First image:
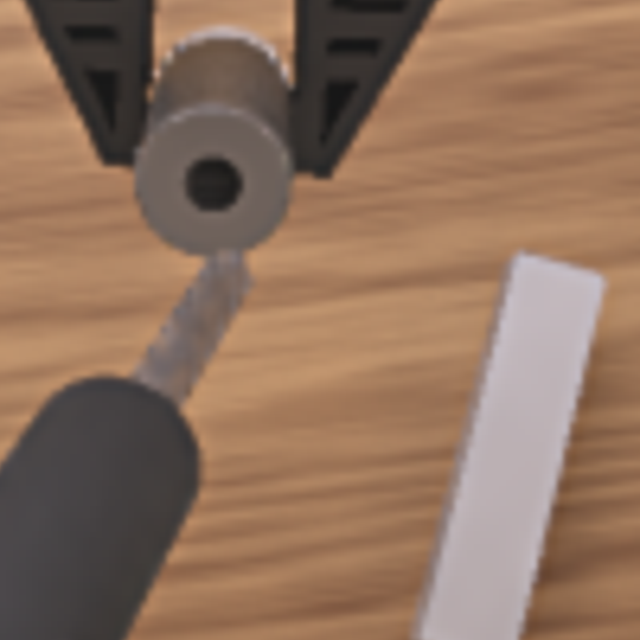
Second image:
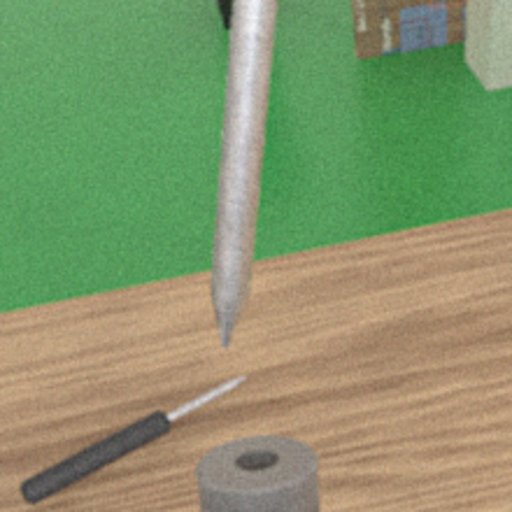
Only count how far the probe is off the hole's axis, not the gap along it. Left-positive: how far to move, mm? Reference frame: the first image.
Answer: 2.6 mm
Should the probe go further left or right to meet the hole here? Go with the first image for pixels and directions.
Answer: left
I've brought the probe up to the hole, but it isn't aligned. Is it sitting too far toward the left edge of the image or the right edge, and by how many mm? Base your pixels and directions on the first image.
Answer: The right edge, 2.6 mm
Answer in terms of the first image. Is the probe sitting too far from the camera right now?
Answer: Yes
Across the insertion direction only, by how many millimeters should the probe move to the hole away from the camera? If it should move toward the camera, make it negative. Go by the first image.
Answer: -2.0 mm
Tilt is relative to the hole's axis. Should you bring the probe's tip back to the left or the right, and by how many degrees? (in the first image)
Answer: The left, 10°
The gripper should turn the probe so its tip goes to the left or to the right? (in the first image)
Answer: So the tip goes to the left.
